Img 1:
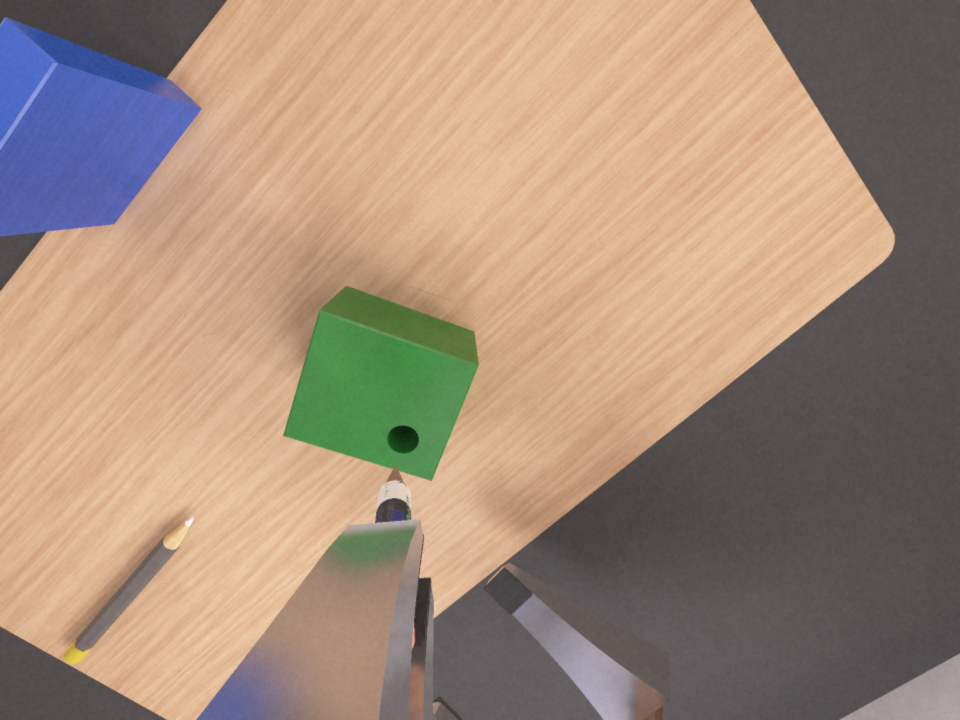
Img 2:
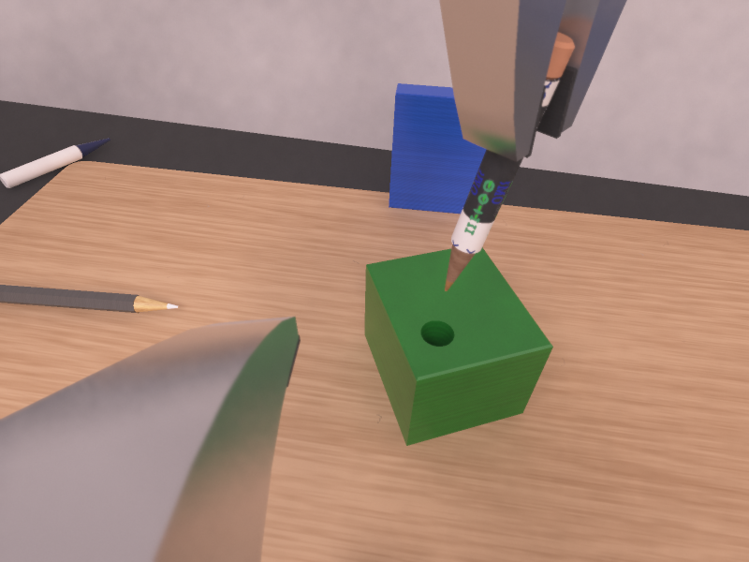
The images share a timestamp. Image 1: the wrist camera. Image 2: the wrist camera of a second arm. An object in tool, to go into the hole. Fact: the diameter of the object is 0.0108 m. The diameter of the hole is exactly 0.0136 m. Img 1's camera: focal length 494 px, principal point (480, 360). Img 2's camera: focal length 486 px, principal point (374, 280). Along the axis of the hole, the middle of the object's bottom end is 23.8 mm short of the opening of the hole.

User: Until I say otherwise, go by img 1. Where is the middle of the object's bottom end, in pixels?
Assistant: (395, 467)
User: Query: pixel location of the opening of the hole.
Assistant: (403, 439)
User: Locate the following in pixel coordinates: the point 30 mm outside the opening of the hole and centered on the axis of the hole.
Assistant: (395, 478)
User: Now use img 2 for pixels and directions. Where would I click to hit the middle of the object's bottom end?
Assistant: (445, 290)
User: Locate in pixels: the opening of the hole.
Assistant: (437, 333)
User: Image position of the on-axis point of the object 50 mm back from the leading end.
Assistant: (495, 175)
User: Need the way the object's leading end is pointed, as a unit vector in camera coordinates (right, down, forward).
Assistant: [-0.20, 0.70, 0.68]
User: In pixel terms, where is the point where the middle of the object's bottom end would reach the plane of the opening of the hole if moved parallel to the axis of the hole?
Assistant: (438, 331)
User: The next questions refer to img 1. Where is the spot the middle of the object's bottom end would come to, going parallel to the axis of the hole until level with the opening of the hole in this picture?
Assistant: (401, 437)
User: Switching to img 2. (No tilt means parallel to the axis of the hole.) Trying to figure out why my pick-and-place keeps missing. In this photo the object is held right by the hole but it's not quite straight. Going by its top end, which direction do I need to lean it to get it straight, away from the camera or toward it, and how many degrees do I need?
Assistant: Toward the camera, 2.4°
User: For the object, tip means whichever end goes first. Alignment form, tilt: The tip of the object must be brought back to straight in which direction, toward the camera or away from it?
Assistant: The tip must be brought back 2.4° away from the camera.
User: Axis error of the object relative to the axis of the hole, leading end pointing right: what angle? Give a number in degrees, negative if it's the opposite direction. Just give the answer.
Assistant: -9.4
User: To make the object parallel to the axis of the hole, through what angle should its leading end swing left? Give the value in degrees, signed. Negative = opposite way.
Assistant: -9.4
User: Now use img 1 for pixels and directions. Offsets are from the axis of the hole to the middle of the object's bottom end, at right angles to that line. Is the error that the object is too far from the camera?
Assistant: No
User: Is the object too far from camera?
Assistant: No
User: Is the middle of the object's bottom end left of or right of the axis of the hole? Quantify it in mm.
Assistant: Left, 1 mm
